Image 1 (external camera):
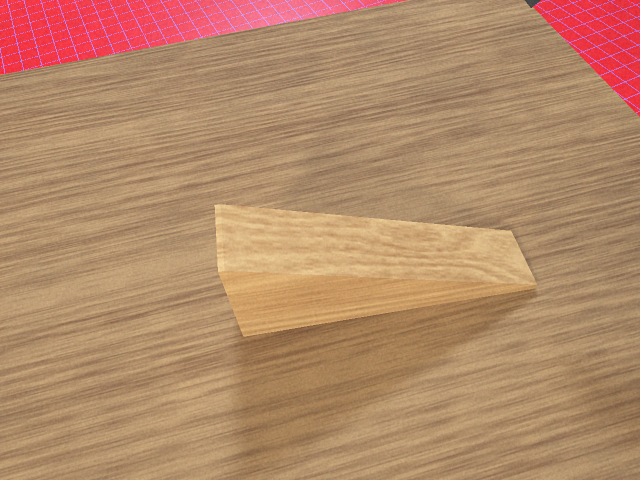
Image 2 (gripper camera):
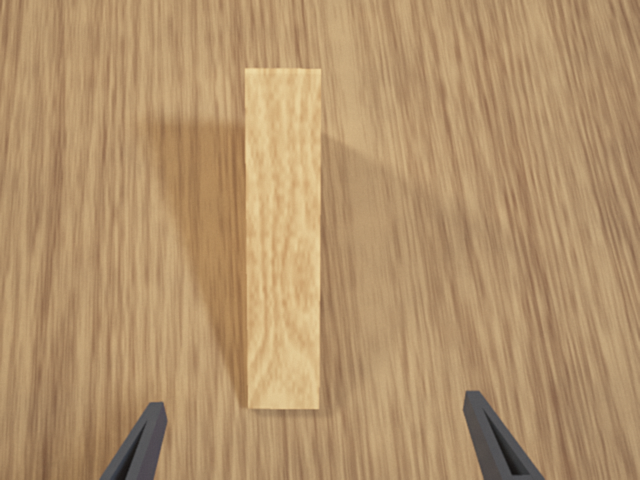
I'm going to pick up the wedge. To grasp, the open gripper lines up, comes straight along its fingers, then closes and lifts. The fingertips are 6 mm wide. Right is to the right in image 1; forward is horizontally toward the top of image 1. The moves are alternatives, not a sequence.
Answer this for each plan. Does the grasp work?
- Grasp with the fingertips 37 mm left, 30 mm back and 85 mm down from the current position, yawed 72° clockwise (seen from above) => No
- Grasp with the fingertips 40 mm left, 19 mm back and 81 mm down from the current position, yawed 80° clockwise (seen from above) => No
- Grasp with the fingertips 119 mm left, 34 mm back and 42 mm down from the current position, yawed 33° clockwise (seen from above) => No
